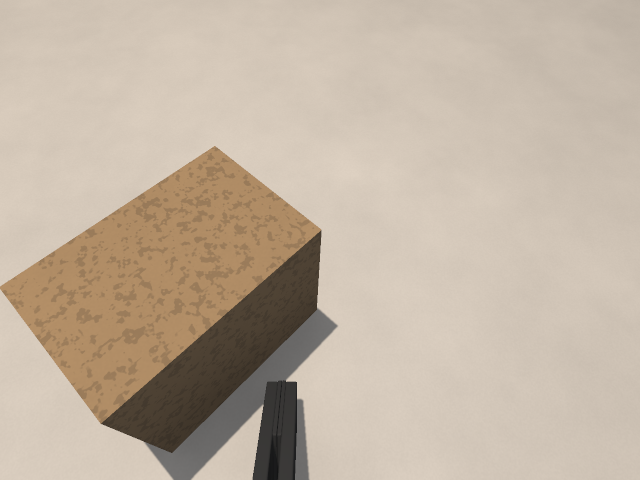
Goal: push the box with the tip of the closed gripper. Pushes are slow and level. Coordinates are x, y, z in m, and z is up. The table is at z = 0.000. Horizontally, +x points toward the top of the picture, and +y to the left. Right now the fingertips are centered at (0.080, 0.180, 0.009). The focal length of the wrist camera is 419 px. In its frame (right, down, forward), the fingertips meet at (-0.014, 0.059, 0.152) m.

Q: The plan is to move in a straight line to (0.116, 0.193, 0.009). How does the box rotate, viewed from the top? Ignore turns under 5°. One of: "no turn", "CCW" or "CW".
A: CCW
